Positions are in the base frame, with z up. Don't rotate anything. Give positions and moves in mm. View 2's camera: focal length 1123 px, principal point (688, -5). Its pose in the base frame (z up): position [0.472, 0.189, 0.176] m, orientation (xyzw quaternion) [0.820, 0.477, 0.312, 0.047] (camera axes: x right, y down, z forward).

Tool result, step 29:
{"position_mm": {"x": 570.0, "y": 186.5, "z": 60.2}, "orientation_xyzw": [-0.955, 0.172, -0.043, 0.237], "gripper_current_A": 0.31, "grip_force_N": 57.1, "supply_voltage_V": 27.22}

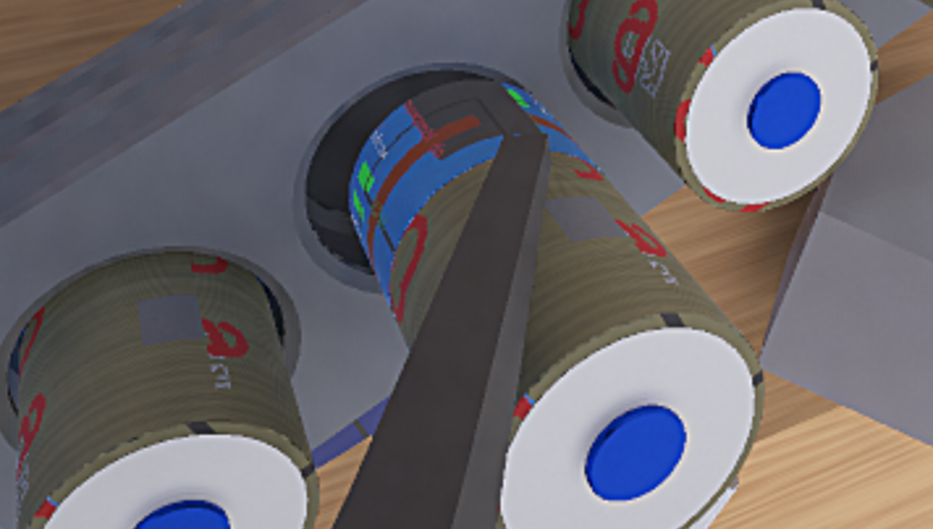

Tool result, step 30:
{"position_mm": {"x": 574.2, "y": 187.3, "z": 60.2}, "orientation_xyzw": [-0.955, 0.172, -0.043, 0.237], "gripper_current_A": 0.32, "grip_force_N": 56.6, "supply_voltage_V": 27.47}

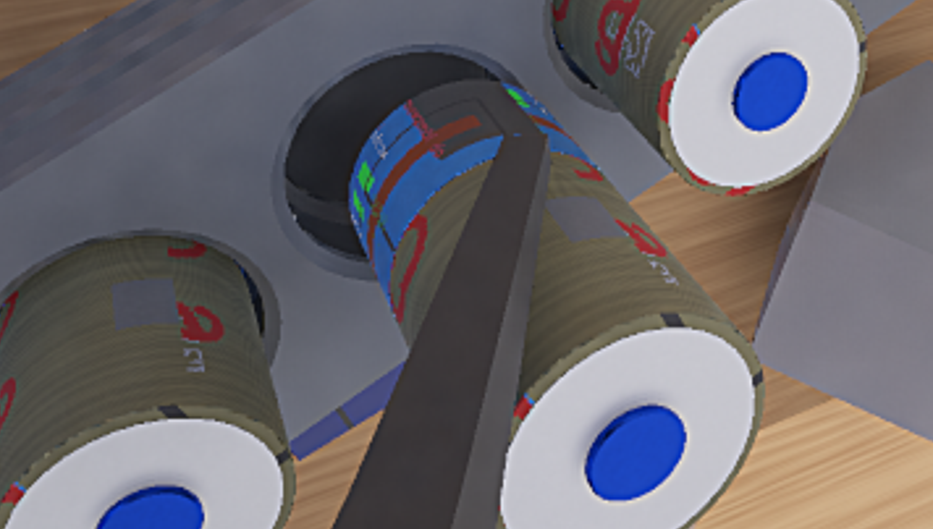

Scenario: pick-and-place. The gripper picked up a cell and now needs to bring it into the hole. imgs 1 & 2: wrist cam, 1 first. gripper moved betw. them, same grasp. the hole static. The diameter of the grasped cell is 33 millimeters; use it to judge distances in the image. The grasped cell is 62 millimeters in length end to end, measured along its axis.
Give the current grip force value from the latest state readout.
56.6 N
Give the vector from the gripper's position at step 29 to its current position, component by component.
{"x": 4.2, "y": 0.8, "z": 0.0}
